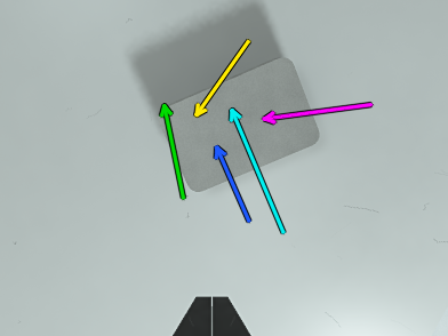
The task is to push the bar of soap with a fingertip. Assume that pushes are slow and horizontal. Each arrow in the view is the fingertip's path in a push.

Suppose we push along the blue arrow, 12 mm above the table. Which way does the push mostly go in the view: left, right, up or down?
up

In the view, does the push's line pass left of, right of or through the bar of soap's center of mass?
Left of it

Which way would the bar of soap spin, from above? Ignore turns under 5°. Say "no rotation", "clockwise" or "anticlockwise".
clockwise
